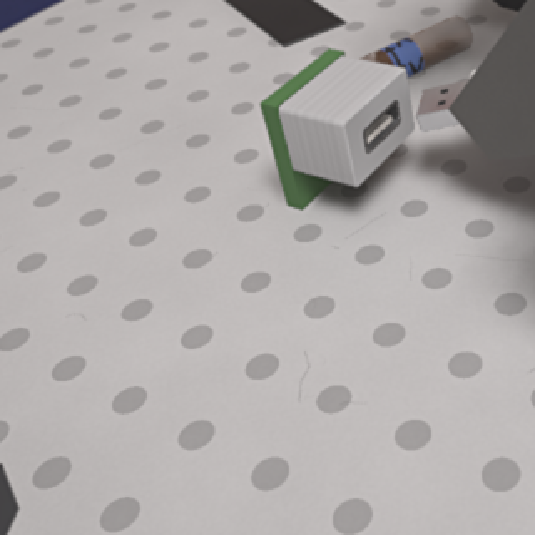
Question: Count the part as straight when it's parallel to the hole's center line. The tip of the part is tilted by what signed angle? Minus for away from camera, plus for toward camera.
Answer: +12°
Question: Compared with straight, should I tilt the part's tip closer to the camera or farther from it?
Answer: Farther from the camera.
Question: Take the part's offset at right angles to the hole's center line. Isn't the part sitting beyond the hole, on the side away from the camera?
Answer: Yes
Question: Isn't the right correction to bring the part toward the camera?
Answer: Yes
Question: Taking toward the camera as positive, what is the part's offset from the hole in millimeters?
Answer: -6.6 mm
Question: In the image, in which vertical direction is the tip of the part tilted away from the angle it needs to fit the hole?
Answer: Down
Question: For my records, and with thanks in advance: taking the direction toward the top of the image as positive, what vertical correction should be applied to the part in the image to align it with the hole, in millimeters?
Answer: -5.4 mm
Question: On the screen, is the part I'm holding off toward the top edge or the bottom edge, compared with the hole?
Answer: top
